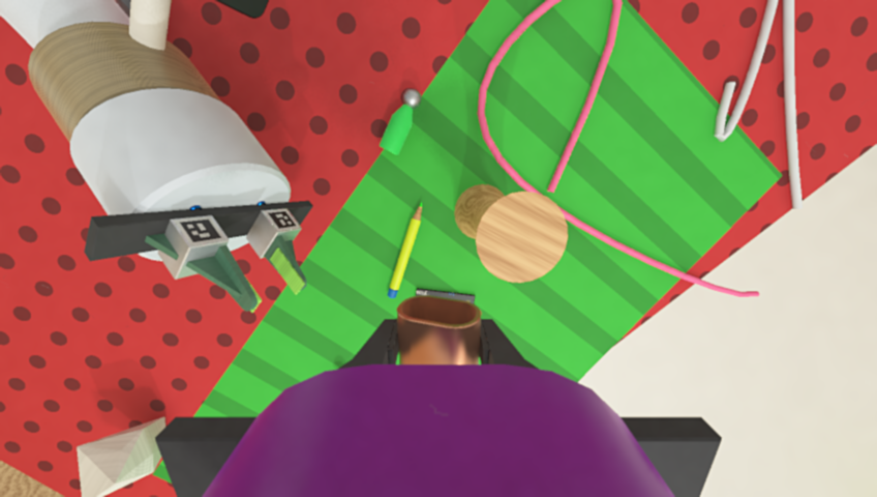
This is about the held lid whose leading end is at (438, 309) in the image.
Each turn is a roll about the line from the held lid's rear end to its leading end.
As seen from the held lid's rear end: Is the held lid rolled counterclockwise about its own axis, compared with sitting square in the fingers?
yes
